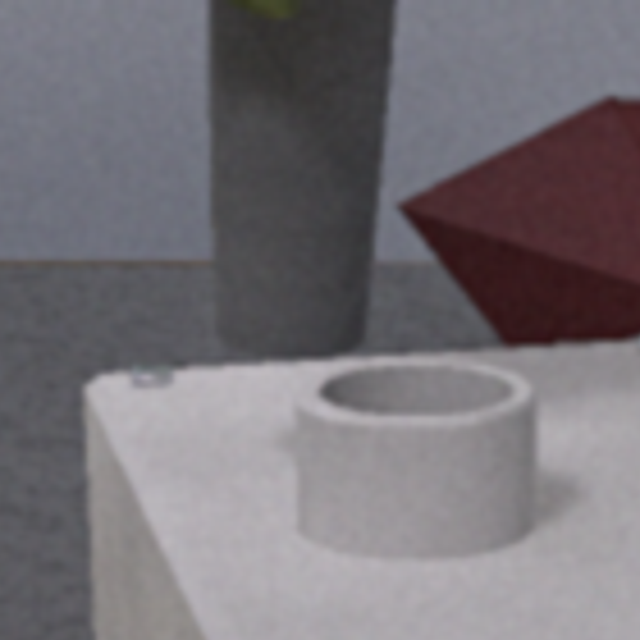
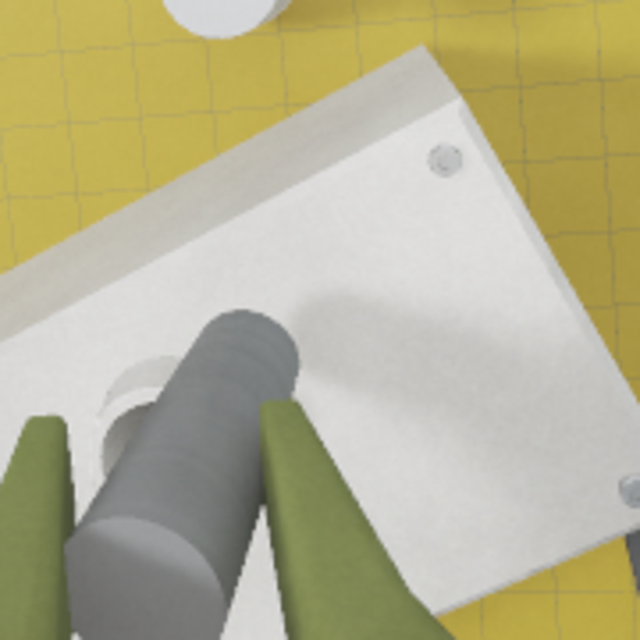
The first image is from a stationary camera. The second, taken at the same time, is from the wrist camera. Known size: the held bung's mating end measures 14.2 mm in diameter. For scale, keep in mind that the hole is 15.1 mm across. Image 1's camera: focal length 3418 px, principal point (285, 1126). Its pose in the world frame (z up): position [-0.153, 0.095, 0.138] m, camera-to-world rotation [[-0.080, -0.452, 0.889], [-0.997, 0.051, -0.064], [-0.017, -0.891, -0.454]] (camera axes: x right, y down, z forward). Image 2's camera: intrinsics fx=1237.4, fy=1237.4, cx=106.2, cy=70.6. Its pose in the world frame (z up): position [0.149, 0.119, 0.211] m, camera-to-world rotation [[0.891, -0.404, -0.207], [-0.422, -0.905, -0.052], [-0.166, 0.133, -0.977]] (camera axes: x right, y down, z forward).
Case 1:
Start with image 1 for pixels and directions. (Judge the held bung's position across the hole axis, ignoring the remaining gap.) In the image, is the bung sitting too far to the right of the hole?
No
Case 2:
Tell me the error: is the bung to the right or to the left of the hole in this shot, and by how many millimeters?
To the left, 9.9 millimeters
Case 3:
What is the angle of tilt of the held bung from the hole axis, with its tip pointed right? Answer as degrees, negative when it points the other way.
-3.0
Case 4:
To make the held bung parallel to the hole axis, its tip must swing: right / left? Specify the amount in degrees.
right, 3.0 deg
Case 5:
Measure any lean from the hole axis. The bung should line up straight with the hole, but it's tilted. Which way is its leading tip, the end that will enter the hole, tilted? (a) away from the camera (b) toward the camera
a
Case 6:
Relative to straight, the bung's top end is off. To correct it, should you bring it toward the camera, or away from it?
away
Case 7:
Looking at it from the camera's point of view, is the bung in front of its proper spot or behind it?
behind
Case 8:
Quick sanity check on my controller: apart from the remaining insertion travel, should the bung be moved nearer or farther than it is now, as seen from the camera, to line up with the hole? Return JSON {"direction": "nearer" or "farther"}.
{"direction": "nearer"}
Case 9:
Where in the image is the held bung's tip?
(290, 329)
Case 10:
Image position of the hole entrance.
(416, 390)
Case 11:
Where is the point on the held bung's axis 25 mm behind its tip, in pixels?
(301, 21)
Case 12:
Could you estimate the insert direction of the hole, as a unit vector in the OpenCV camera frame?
[0.02, 0.89, 0.45]
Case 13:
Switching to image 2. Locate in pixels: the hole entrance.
(161, 461)
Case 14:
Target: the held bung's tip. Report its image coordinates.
(247, 358)
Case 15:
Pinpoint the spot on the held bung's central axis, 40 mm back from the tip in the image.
(154, 563)
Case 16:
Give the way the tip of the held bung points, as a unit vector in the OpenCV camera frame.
[0.31, -0.24, 0.92]
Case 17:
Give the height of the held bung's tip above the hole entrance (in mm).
1.3 mm
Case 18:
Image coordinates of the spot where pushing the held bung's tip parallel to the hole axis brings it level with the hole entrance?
(247, 354)
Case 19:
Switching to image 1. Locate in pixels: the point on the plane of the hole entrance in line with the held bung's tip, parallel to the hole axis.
(290, 345)
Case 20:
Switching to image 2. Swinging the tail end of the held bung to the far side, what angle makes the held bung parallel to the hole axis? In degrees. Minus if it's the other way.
-7.9
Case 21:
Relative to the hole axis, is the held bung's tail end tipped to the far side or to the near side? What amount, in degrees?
far side, 7.9 deg
